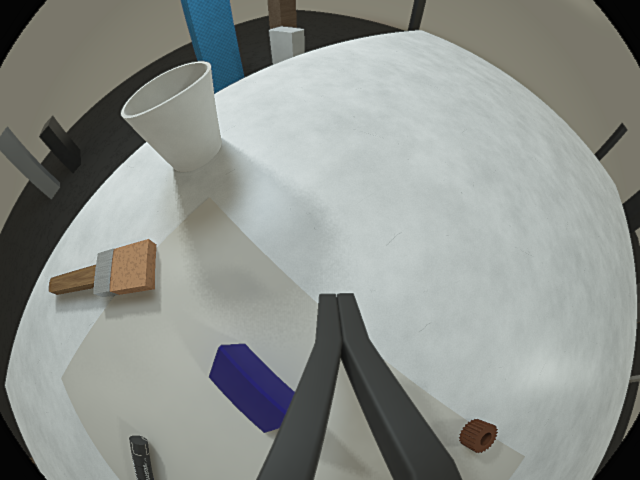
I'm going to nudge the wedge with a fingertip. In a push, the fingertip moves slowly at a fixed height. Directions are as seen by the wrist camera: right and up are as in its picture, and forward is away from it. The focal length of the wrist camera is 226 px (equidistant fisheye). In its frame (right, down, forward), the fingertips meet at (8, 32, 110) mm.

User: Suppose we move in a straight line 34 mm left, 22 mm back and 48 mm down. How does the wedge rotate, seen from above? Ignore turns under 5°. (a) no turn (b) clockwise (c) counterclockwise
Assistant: b
